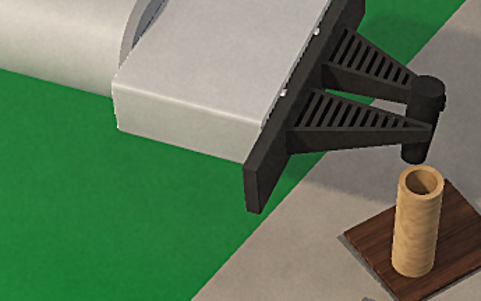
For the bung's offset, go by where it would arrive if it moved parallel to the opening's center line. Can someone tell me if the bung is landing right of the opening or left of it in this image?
It's landing left of it.
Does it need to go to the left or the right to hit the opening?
right
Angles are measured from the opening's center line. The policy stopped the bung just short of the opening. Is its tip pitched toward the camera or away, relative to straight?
Its tip is pitched toward the camera.
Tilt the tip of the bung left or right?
Right
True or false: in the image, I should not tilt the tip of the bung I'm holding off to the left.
True
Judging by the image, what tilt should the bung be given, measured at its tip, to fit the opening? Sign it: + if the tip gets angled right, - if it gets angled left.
5°
